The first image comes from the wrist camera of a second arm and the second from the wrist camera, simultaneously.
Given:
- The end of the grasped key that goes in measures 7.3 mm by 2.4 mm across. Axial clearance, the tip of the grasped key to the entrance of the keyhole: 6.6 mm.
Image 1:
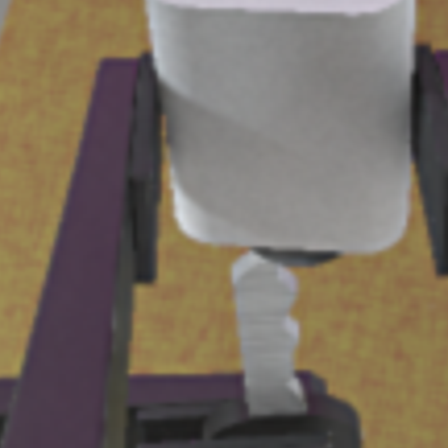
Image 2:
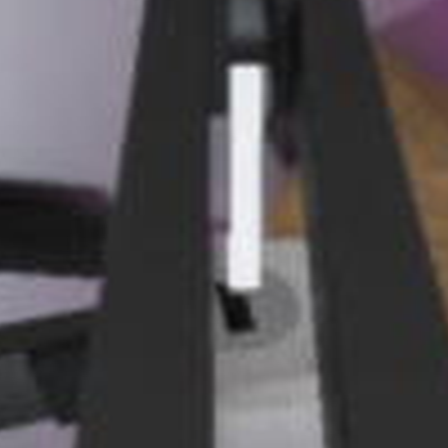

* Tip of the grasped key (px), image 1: (263, 254)
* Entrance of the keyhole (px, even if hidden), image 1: (301, 218)
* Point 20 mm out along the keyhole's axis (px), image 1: (307, 329)
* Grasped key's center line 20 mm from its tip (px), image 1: (274, 361)
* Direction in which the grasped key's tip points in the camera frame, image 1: [-0.08, -0.70, -0.70]
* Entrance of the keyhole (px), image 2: (234, 306)
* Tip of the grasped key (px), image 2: (242, 285)
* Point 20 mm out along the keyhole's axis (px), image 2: (237, 149)
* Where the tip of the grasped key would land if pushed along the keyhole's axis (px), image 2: (242, 335)
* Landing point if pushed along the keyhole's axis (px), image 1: (260, 216)

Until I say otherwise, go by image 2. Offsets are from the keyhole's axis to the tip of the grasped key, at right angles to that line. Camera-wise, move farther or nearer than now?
Farther

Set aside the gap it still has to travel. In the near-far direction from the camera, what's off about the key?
It's too near the camera.

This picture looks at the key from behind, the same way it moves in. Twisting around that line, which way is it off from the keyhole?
Clockwise.

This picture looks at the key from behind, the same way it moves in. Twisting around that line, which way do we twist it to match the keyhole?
Counterclockwise.
